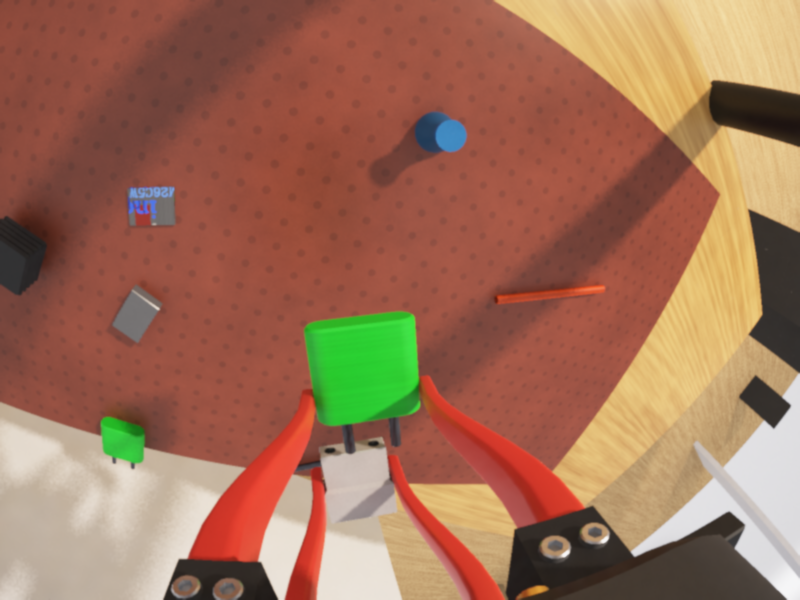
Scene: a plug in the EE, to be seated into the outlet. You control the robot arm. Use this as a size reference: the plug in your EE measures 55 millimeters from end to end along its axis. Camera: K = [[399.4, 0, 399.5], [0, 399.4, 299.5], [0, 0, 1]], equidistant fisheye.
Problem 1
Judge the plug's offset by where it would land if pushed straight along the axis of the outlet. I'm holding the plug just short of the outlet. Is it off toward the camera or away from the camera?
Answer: It's off toward the camera.
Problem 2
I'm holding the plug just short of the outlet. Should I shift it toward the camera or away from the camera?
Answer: I should shift it away from the camera.
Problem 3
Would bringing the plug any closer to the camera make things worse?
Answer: Yes
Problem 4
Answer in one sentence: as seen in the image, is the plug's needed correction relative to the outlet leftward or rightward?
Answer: Its needed correction is leftward.
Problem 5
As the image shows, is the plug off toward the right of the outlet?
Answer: Yes
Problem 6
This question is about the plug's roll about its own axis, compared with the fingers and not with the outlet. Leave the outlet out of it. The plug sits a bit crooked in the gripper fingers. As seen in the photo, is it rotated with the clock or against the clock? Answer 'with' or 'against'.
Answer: against
